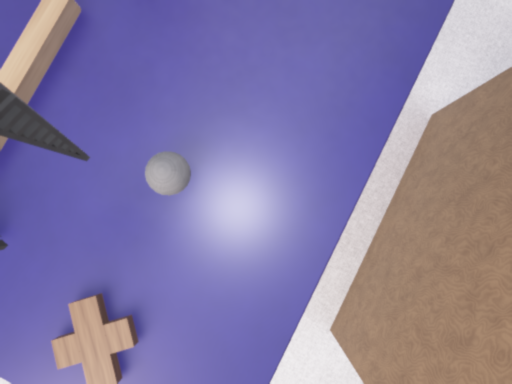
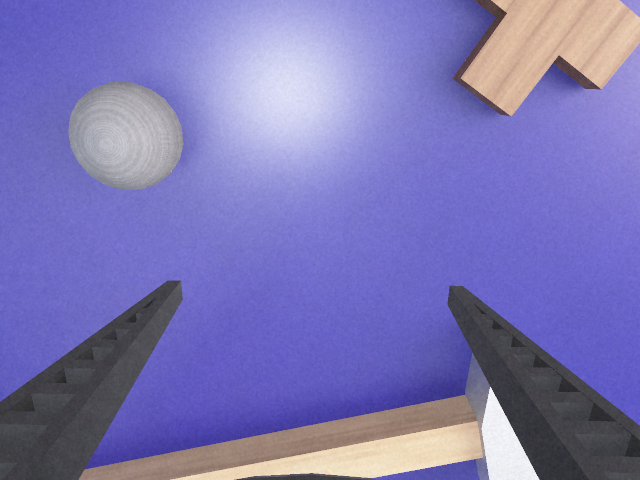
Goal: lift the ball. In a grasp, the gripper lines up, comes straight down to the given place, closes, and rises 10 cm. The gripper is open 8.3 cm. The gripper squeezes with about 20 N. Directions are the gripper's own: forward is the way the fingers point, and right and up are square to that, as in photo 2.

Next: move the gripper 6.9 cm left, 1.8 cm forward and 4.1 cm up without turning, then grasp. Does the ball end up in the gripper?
No.

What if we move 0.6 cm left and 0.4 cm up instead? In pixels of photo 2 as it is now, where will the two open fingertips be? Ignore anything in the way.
(160, 277) and (429, 282)

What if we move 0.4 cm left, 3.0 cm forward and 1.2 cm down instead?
(197, 284) and (413, 288)

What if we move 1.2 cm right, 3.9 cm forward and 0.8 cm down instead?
(243, 267) and (450, 271)
